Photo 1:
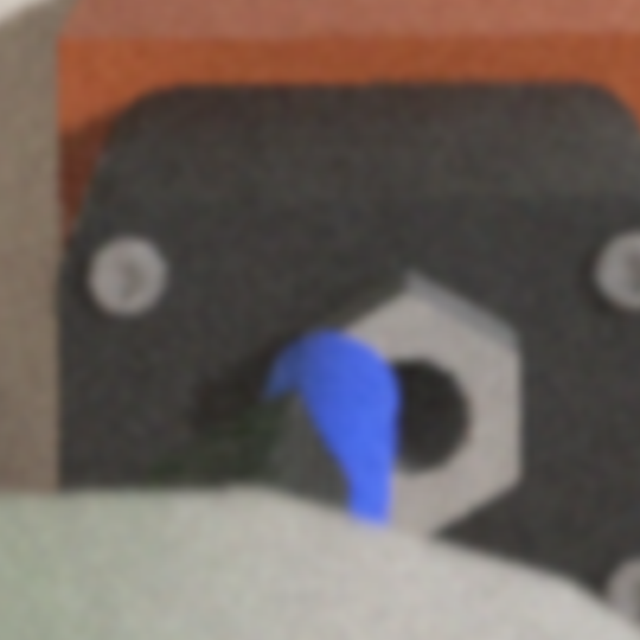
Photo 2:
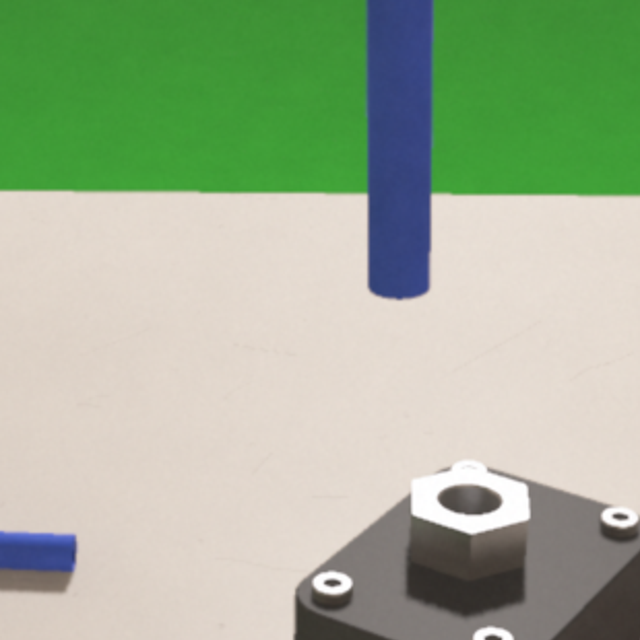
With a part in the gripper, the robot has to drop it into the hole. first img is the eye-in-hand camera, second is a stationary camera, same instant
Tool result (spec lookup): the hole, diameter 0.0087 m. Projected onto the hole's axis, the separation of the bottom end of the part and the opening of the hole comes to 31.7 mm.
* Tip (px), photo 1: [331, 398]
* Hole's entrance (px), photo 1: [410, 418]
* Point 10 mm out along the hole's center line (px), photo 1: [413, 455]
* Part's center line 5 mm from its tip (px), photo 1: [328, 416]
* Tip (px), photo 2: [399, 286]
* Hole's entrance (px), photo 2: [469, 499]
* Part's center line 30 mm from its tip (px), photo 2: [399, 69]
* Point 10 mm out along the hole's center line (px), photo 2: [474, 435]
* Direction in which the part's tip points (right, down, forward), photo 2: [0.01, 0.89, 0.46]
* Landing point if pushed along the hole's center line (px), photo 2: [389, 495]
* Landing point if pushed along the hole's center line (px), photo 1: [333, 286]
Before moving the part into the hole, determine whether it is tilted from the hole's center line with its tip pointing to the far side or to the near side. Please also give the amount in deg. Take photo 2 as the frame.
Far side, 1°
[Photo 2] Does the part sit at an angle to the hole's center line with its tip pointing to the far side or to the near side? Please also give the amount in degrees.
Far side, 1°
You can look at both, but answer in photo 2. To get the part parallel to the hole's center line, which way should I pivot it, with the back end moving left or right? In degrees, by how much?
Right, 2°
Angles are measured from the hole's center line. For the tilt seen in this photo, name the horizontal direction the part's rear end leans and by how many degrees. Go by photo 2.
Left, 2°
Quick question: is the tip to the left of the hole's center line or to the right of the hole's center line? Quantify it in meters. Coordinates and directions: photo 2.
Left, 0.0111 m
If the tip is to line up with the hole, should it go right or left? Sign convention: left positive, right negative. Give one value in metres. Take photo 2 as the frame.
-0.0111
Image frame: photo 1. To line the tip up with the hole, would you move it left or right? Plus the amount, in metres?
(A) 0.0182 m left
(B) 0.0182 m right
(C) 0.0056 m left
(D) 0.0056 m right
D
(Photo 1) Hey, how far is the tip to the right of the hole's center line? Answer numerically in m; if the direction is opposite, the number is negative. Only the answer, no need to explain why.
-0.0056
